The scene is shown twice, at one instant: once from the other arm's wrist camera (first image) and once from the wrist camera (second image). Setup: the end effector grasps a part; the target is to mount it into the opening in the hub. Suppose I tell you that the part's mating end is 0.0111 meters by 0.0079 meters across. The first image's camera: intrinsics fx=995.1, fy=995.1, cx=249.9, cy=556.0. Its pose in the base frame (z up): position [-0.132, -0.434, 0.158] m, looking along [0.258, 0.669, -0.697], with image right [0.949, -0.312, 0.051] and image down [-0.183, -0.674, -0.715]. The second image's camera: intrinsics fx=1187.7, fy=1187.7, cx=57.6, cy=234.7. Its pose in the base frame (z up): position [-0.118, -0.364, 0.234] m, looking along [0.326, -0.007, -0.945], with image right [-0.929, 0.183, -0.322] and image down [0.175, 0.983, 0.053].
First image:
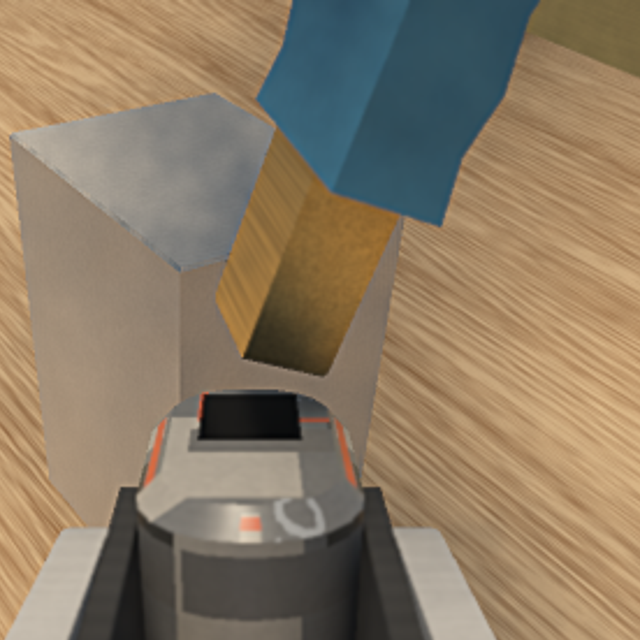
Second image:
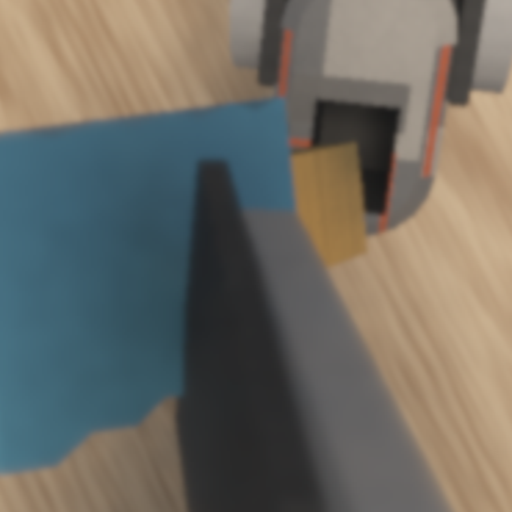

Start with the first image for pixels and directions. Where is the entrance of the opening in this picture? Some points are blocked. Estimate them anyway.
[249, 416]

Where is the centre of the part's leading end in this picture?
[267, 338]

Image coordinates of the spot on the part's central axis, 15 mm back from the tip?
[335, 172]

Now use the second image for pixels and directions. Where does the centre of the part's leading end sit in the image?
[327, 199]

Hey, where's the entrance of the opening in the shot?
[350, 157]

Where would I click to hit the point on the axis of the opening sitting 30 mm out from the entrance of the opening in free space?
[323, 259]

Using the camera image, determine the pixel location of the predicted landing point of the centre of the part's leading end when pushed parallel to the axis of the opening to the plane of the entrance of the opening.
[332, 181]

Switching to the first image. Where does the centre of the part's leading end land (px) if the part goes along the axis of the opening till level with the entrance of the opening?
[267, 405]

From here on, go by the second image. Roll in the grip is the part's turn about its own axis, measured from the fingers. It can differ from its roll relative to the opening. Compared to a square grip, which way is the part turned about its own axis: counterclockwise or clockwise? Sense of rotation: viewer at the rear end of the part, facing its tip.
counterclockwise

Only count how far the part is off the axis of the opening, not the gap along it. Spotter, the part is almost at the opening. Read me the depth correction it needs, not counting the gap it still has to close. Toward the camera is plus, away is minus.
+3.1 mm

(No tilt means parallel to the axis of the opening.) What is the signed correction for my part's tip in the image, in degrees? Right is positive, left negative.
-21°

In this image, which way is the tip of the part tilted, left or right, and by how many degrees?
Right, 21 degrees

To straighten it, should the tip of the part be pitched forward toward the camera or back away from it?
The tip should be pitched forward toward the camera.

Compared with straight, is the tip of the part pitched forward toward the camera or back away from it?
The tip is pitched back away from the camera.

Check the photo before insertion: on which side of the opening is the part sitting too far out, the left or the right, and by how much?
The left, 1.2 mm

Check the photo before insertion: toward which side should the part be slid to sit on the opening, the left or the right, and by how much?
The right, 1.2 mm

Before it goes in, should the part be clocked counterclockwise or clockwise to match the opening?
clockwise

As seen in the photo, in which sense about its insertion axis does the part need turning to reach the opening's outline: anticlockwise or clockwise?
clockwise

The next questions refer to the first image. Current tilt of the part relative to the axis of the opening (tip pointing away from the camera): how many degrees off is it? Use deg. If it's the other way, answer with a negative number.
8

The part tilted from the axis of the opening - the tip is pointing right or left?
left
